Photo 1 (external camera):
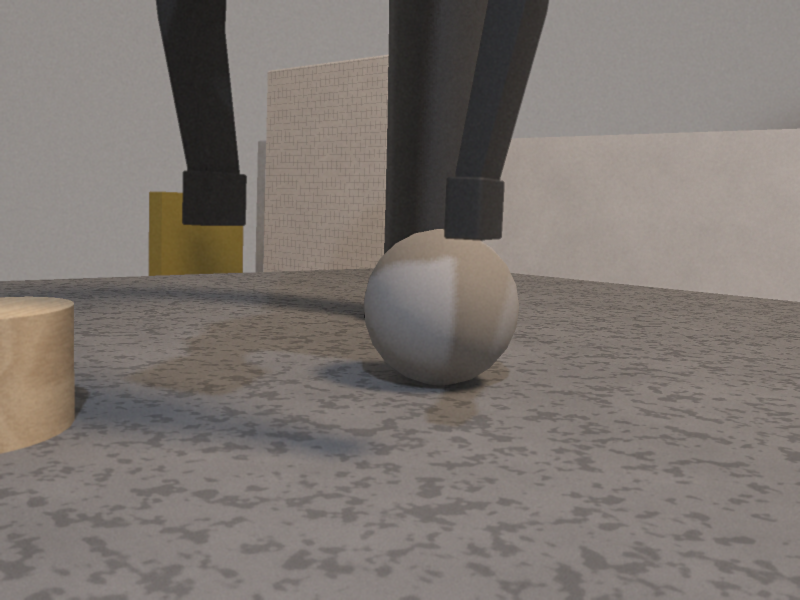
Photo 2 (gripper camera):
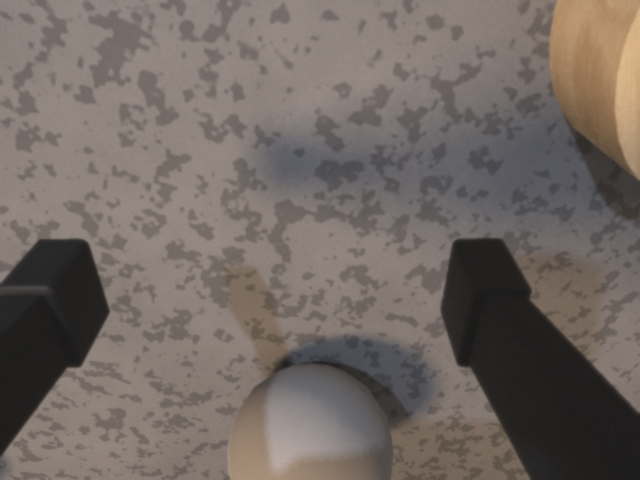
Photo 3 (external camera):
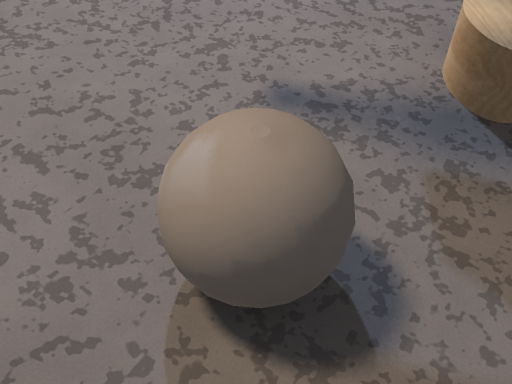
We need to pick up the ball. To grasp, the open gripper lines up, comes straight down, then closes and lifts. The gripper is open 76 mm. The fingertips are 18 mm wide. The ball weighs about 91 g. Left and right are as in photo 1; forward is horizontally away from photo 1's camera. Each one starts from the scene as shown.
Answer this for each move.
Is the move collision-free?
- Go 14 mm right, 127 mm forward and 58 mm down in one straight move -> No
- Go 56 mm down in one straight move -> Yes
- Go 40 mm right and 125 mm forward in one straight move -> Yes
